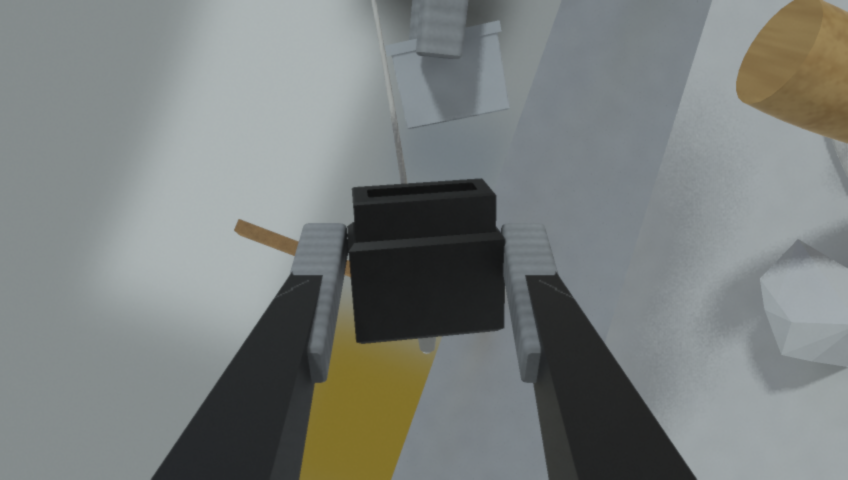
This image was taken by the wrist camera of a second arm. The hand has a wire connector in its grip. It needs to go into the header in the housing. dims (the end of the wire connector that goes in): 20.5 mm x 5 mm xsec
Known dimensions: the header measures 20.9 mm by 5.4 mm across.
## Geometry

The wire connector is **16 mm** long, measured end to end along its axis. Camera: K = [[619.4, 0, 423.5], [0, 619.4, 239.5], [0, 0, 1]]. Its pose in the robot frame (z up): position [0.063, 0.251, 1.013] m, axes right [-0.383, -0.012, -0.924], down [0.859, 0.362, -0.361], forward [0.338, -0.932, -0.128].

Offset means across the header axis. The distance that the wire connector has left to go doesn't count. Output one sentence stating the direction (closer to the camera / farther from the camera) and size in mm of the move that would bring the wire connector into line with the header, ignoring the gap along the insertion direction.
Move it 9.8 mm closer to the camera.

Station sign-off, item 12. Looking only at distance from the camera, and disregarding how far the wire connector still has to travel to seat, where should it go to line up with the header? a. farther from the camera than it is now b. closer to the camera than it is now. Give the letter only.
b

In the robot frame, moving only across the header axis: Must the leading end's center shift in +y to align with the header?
Yes

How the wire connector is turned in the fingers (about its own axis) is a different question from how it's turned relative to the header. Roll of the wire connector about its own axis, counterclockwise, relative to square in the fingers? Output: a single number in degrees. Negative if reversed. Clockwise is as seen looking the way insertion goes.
-13

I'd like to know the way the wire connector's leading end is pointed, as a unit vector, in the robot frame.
[0.82, 0.06, -0.56]

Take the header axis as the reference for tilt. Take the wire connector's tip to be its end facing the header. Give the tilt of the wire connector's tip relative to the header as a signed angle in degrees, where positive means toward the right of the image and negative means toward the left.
+10°

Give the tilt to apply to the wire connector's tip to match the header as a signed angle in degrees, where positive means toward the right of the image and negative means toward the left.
-10°

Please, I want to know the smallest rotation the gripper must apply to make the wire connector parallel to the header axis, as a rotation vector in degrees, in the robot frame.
[-2, -10, -3]

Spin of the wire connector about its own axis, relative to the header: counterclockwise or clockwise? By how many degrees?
Clockwise, 13°

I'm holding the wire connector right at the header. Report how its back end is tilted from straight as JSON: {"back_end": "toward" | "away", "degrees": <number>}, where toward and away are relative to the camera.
{"back_end": "away", "degrees": 4}

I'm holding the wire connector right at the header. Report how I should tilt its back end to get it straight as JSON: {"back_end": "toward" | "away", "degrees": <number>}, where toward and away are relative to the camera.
{"back_end": "toward", "degrees": 4}

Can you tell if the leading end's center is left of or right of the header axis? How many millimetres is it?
Right, 7.5 mm
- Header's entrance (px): [421, 189]
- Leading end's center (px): [458, 118]
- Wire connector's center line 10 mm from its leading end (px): [448, 67]
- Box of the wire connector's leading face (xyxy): [407, 106, 510, 129]
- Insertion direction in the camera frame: [0.03, 0.93, 0.36]
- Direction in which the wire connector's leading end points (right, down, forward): [0.21, 0.93, 0.29]
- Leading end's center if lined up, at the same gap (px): [419, 128]
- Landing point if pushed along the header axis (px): [459, 175]
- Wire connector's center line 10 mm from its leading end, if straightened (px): [457, 66]
